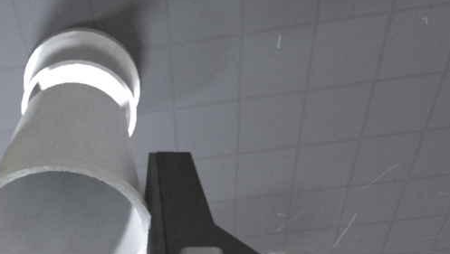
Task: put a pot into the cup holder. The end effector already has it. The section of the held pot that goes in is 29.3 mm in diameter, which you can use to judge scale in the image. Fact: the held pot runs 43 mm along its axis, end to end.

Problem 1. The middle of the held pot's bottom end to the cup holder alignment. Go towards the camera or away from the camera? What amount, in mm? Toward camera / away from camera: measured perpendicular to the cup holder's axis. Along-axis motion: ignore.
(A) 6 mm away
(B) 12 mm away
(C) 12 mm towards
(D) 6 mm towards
A
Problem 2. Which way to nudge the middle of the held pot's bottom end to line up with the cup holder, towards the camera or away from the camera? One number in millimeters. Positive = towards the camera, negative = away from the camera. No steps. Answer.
-6
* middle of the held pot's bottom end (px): [75, 132]
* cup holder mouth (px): [79, 115]
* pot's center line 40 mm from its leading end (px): [63, 231]
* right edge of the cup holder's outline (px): [130, 122]
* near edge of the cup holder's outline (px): [85, 65]
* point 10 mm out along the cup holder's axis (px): [77, 131]
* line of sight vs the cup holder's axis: 29 degrees
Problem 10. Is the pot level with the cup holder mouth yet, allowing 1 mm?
no
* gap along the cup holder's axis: 20 mm
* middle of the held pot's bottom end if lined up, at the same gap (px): [75, 149]
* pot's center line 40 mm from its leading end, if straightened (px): [63, 231]
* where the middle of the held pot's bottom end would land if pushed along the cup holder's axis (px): [79, 98]
